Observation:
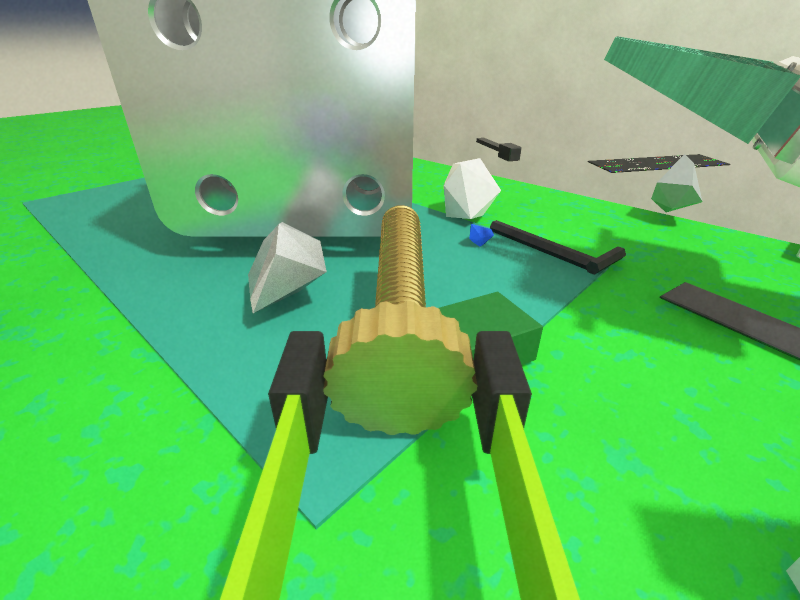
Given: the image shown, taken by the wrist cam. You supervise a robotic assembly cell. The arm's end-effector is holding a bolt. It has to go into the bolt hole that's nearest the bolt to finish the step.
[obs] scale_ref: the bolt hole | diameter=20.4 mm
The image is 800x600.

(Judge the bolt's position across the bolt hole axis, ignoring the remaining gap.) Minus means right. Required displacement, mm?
21.3 mm
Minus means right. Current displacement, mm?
-21.3 mm
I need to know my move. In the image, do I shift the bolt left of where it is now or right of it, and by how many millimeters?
Left of it, 21.3 mm
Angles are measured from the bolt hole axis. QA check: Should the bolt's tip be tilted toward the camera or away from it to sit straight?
The tip should be tilted 6° away from the camera.
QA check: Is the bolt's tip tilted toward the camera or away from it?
The tip is tilted 6° toward the camera.
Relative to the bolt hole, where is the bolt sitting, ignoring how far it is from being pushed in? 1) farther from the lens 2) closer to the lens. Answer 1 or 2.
1
